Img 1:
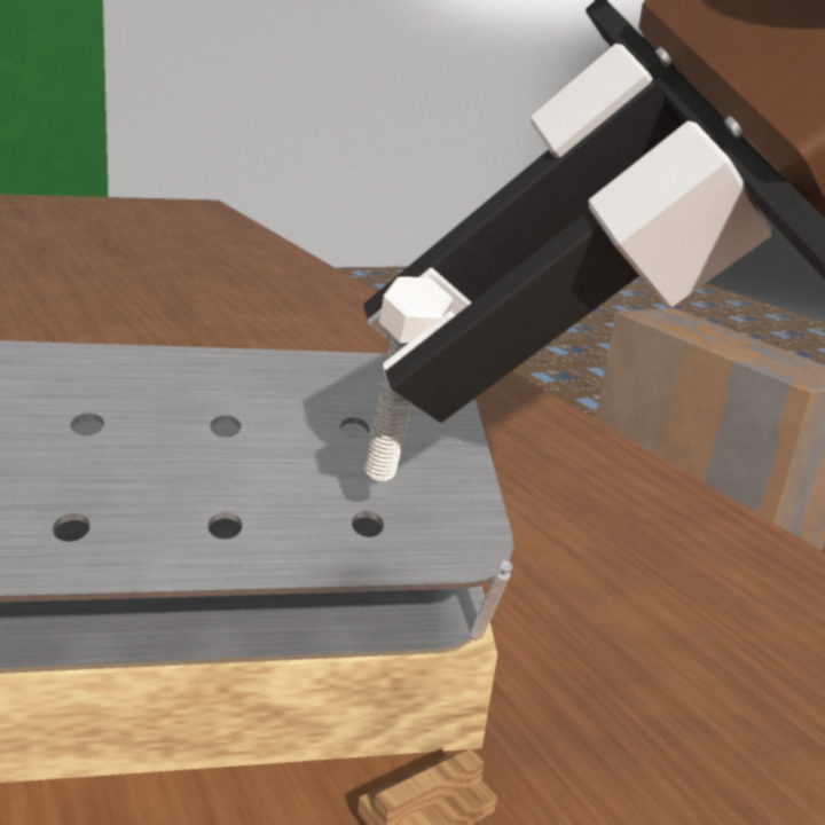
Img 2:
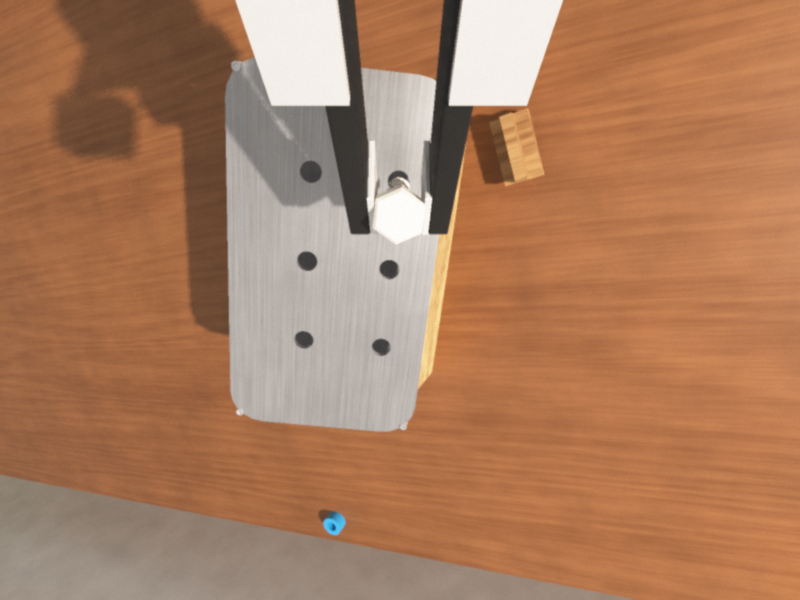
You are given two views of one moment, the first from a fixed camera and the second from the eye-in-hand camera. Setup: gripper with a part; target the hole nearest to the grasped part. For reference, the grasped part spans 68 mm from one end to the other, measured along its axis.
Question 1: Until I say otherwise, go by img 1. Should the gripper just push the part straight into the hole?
Yes. It's lined up and straight, so slide it straight in.
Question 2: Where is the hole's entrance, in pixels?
(367, 524)
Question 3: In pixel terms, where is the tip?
(380, 469)
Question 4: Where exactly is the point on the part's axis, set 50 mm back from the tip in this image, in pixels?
(407, 348)
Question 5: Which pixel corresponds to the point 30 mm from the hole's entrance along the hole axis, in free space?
(381, 464)
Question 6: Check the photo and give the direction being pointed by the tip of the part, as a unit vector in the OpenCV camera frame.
[-0.17, 0.70, 0.69]
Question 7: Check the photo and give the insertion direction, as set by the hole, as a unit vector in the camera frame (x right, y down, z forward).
[-0.17, 0.70, 0.69]
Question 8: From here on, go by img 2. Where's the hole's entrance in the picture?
(398, 181)
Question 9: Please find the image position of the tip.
(398, 188)
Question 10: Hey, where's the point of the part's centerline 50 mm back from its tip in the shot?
(398, 207)
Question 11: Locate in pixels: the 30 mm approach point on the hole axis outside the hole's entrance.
(398, 189)
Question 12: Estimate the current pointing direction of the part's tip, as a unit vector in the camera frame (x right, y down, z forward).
[0.00, -0.35, 0.94]
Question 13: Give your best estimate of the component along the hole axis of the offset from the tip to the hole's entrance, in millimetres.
27 mm
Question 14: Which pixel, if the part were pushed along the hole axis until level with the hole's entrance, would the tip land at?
(398, 181)
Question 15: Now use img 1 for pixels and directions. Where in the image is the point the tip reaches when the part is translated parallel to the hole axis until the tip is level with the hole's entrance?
(368, 523)
